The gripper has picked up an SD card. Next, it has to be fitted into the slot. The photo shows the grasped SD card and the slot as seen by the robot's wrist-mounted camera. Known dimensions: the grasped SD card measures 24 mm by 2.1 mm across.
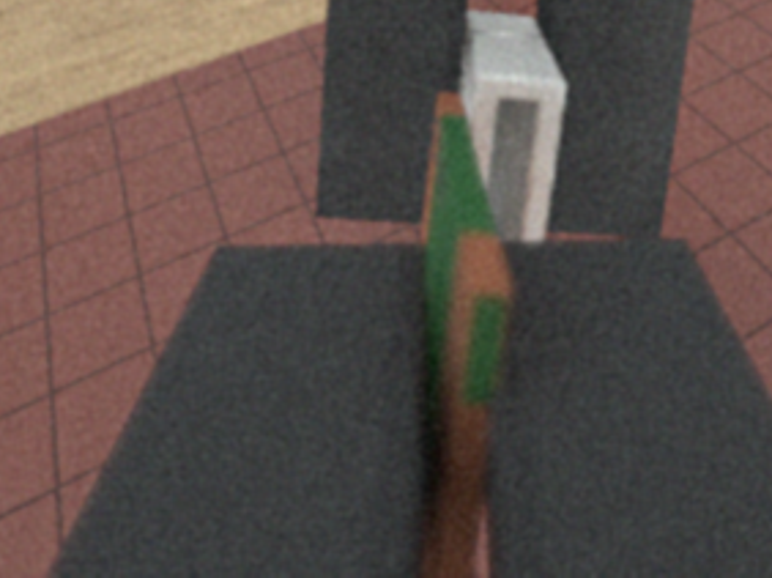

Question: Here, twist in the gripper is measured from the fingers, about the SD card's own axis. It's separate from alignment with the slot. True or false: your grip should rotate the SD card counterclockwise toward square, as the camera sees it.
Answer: True
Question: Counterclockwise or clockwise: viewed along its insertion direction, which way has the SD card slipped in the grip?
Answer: It has slipped clockwise in the grip.
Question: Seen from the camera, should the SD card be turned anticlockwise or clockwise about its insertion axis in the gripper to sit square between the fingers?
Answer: Anticlockwise
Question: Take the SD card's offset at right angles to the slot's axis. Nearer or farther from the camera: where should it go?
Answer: farther
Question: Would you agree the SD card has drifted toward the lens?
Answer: Yes
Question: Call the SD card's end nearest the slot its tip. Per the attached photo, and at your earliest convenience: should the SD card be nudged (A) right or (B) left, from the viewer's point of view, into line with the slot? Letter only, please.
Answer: A
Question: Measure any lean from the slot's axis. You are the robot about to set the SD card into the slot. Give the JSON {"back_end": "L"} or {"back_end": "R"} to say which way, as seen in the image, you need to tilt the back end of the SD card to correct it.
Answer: {"back_end": "L"}
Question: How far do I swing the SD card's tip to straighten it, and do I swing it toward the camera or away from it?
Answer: 1.8°, toward the camera
